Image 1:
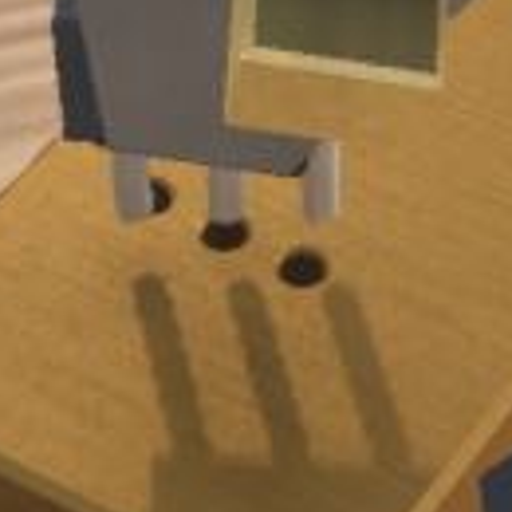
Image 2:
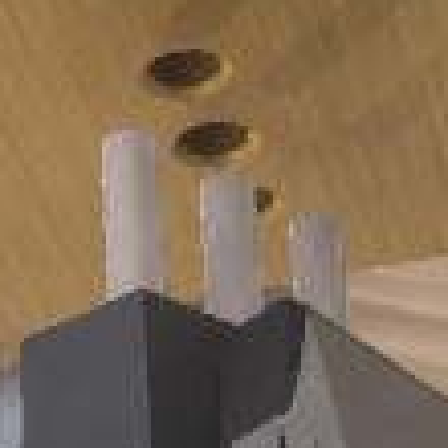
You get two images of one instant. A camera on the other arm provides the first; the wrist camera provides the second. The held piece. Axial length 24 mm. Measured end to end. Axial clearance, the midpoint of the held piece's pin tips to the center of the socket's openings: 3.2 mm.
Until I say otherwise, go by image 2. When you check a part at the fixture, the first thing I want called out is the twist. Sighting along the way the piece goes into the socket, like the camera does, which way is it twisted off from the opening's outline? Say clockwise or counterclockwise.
counterclockwise

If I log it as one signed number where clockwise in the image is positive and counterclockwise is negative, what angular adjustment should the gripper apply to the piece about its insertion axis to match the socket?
30°

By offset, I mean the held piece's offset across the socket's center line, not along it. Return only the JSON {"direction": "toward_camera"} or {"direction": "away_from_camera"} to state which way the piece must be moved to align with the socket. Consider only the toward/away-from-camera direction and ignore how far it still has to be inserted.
{"direction": "away_from_camera"}

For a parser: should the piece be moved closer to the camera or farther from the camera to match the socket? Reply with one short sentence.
It should be moved farther from the camera.

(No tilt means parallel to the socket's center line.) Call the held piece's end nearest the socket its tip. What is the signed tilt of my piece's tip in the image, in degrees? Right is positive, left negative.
2°
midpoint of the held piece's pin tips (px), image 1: [226, 211]
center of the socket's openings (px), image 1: [224, 230]
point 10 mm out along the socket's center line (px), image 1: [221, 146]
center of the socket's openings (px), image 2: [215, 145]
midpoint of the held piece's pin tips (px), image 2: [226, 185]
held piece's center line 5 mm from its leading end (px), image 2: [231, 265]
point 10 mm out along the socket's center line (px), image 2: [231, 298]
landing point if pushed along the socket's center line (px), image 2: [221, 137]
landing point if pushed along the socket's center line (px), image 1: [227, 237]
